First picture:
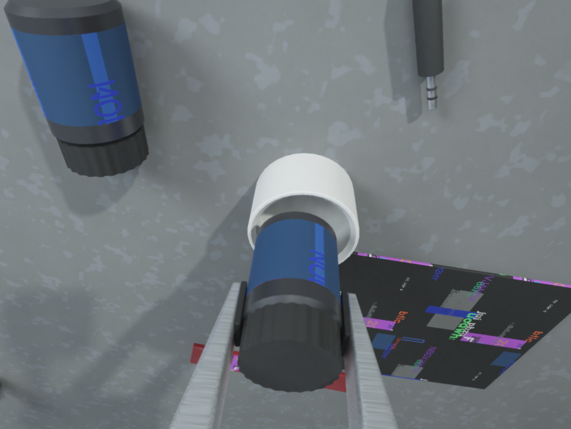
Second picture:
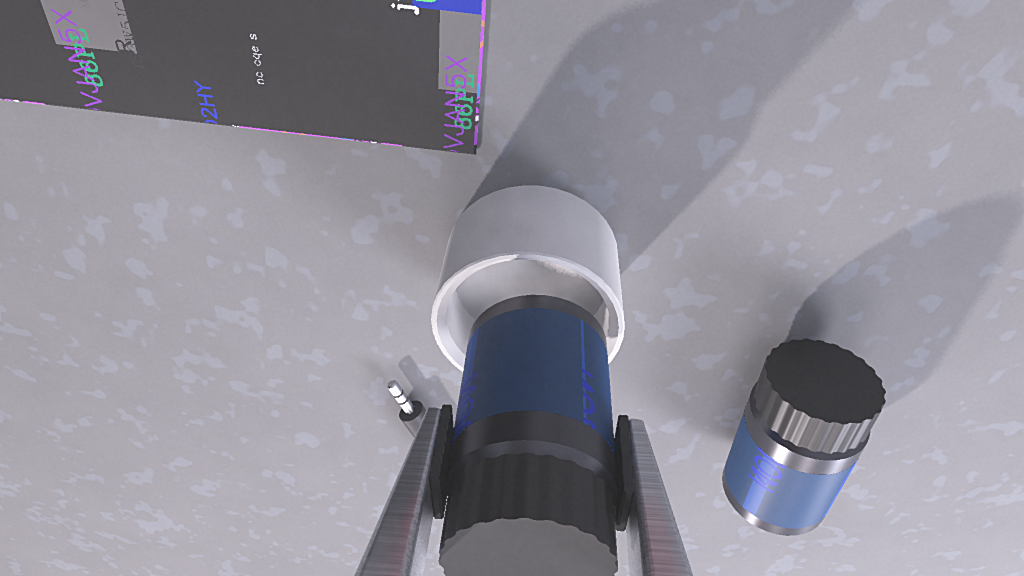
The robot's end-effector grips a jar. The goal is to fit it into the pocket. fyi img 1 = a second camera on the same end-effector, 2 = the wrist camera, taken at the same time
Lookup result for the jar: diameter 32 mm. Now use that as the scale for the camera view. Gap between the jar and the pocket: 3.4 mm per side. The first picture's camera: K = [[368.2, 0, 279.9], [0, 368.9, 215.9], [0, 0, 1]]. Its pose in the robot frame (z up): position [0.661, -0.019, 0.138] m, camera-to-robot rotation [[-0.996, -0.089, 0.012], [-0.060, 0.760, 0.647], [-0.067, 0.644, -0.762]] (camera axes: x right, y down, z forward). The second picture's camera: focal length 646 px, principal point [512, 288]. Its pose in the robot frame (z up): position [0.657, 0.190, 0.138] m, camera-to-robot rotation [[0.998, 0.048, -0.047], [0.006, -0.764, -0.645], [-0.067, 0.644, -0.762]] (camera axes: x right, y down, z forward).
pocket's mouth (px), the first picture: [302, 236]
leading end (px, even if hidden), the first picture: [296, 239]
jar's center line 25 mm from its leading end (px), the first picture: [293, 288]
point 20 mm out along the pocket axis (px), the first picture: [301, 274]
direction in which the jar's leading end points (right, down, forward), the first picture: [0.07, -0.65, 0.76]
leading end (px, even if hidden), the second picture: [537, 341]
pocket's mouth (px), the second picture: [526, 329]
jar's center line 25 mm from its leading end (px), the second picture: [533, 427]
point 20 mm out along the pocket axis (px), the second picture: [522, 395]
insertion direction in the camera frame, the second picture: [0.07, -0.64, 0.76]
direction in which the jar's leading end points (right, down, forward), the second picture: [0.06, -0.64, 0.76]
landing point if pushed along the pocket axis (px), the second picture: [537, 333]
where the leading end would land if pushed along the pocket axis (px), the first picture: [296, 234]

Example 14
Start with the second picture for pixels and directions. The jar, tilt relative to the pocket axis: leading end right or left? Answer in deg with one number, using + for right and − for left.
0

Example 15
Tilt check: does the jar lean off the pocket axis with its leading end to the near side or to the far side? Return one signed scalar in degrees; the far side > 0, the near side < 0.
0

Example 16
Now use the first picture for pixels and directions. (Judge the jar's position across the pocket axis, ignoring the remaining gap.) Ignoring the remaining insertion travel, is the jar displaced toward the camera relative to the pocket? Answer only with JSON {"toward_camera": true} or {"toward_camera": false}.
{"toward_camera": true}

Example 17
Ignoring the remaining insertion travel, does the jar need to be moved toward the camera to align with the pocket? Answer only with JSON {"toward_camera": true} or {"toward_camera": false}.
{"toward_camera": false}

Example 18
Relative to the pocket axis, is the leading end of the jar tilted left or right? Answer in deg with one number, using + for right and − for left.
0

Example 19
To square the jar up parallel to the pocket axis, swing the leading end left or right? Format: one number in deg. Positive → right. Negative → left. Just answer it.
0
